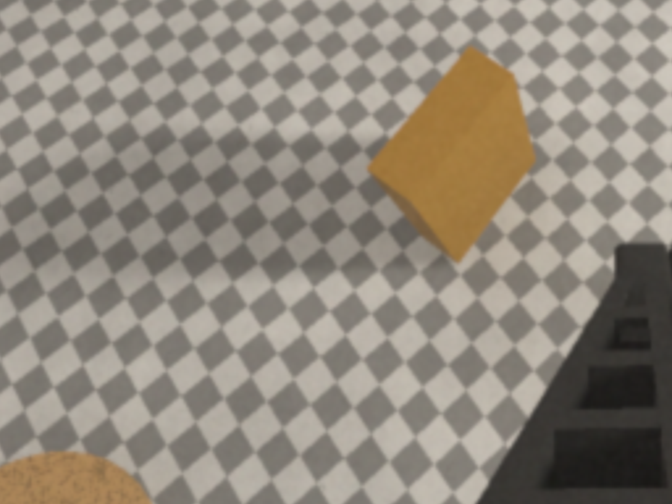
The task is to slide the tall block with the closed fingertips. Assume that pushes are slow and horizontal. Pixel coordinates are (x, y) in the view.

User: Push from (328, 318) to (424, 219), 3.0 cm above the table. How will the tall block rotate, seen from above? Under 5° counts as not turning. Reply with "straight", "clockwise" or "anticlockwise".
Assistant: straight
